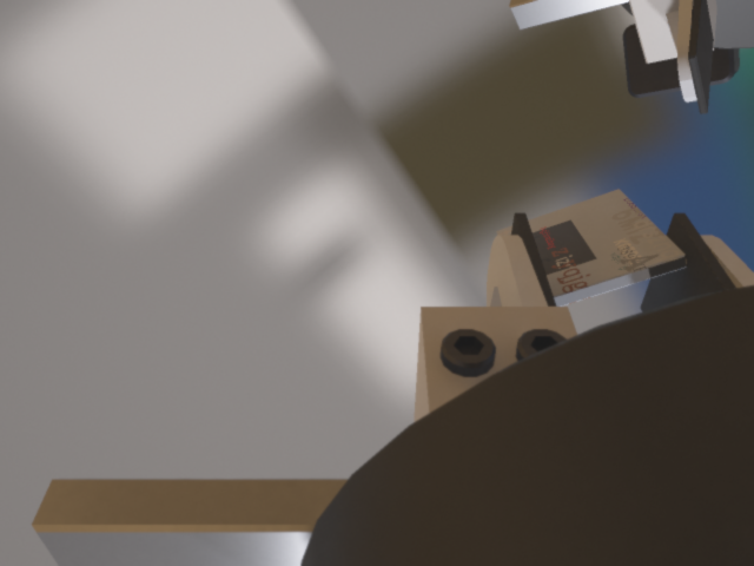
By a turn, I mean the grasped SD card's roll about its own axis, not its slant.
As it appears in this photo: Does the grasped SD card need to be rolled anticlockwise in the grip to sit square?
No
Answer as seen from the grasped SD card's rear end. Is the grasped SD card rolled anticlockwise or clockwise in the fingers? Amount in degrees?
Anticlockwise, 21.8 degrees
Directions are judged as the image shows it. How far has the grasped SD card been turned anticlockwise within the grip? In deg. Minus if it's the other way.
21.8
